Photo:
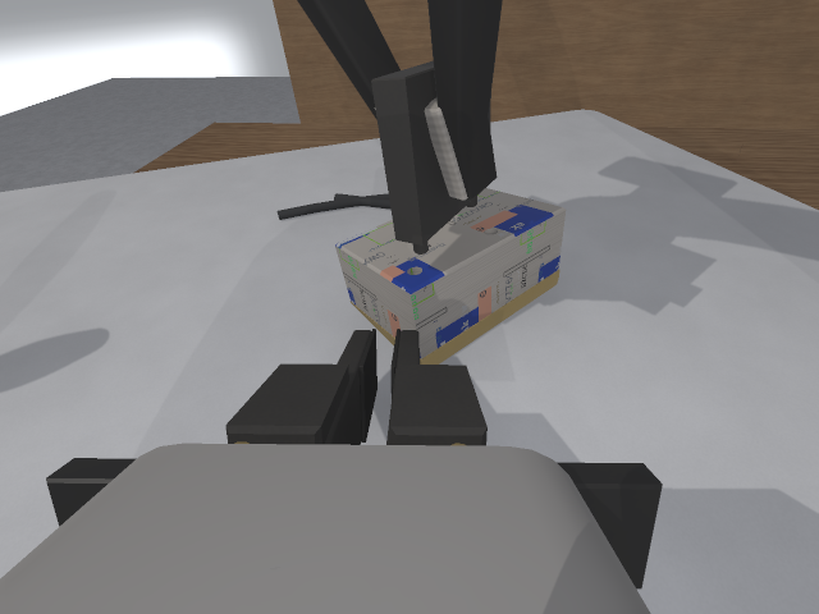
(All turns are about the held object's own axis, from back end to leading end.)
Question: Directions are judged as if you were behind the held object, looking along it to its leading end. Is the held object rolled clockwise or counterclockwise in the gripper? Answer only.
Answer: Counterclockwise
